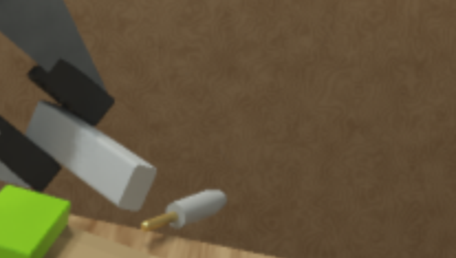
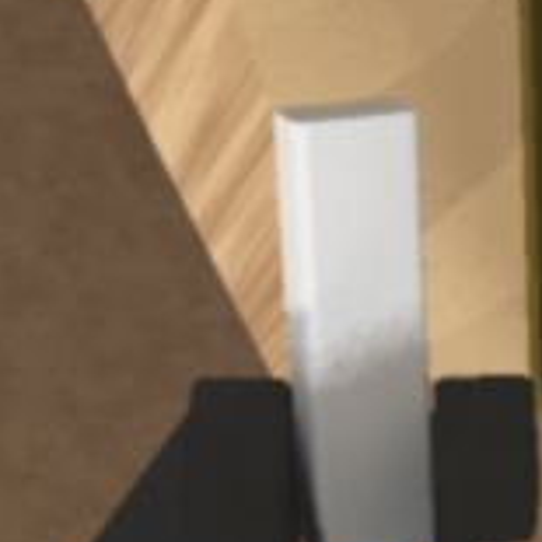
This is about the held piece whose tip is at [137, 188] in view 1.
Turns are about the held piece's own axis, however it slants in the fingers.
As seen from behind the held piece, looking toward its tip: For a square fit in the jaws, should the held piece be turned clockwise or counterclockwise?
counterclockwise
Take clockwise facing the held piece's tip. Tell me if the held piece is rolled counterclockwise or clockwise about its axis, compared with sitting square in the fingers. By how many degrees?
21 degrees counterclockwise
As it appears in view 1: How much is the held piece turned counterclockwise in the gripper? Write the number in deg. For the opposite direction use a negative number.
21
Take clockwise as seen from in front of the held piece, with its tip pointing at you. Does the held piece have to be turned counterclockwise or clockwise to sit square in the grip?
clockwise
